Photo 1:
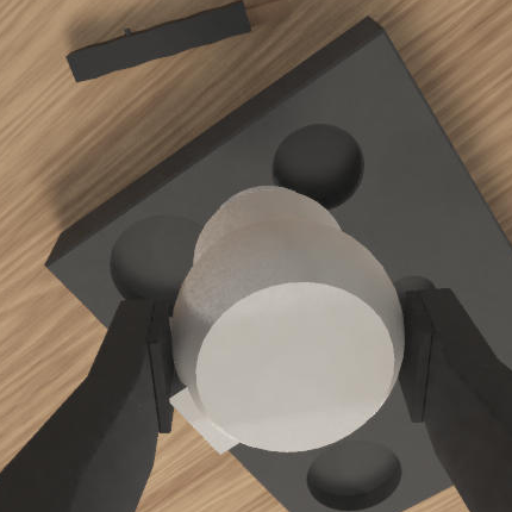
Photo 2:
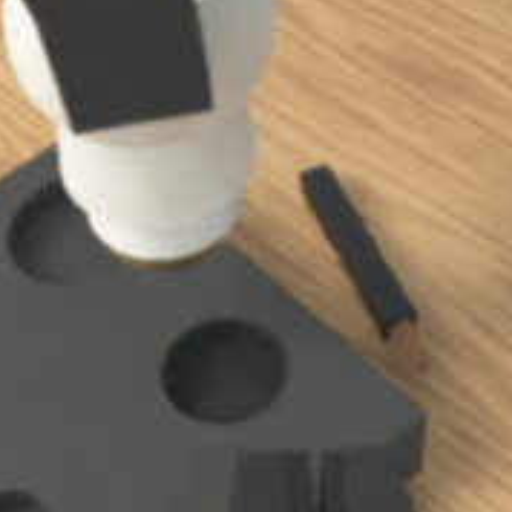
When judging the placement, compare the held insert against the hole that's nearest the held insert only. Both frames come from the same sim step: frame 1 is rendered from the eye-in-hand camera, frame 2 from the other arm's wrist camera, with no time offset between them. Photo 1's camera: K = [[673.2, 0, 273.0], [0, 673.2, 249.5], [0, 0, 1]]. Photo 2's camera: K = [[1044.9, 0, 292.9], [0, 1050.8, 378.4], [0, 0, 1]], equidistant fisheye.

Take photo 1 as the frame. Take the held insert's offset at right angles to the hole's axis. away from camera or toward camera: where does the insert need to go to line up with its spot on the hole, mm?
toward camera, 3.6 mm
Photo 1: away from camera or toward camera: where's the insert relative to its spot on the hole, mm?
away from camera, 3.6 mm
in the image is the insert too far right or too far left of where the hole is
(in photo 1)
too far left
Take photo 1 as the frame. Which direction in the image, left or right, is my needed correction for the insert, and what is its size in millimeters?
Right, 20.7 mm
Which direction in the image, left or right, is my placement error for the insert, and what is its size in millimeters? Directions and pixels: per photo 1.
Left, 20.7 mm
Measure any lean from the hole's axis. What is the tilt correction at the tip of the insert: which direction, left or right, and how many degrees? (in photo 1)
Right, 3°
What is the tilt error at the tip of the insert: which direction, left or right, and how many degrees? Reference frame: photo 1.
Left, 3°
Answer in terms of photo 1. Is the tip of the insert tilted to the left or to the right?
The tip is tilted to the left.
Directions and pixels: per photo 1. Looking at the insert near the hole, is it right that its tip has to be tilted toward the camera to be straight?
Yes
